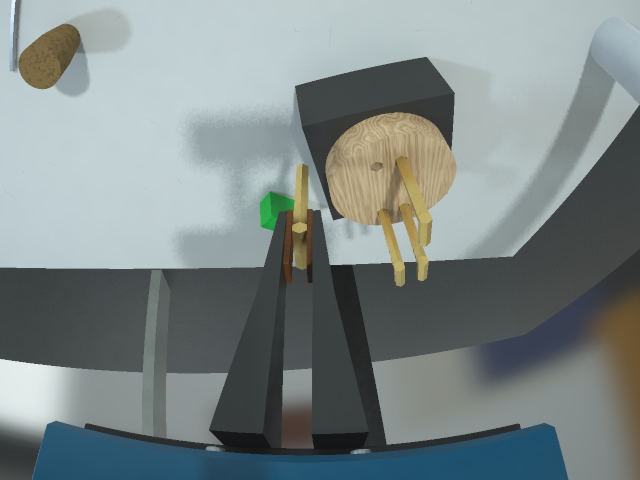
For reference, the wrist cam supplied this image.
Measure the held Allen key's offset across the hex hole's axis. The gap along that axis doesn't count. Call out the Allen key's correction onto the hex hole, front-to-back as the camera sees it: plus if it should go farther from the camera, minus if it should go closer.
+16.6 mm
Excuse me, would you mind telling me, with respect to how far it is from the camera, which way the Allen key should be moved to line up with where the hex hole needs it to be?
Farther from the camera
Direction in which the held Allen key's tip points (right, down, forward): [-0.01, -0.67, 0.74]
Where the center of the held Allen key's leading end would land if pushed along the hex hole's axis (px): (302,164)
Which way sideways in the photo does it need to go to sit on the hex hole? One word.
right
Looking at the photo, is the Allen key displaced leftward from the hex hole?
Yes
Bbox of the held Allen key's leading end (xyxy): [297, 164, 307, 173]
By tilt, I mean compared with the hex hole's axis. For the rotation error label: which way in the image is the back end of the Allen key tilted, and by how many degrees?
Left, 3.5°
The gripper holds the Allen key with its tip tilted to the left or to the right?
The tip is tilted to the right.
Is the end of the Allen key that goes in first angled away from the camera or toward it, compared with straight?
away
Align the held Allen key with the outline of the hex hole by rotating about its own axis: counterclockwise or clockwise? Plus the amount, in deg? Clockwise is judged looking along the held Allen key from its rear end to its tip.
Counterclockwise, 12.2°
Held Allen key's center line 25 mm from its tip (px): (301,194)
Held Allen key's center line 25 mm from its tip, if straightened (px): (307,202)
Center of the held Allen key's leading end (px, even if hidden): (302,168)
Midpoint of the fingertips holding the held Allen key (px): (300,219)
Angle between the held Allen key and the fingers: 0.0°
